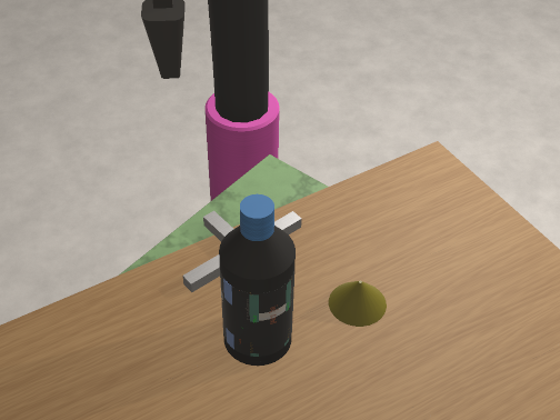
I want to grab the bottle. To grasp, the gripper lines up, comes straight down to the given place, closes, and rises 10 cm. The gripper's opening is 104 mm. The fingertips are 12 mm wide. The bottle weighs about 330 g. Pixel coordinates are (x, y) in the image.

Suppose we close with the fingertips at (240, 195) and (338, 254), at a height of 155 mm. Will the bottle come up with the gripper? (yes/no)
no
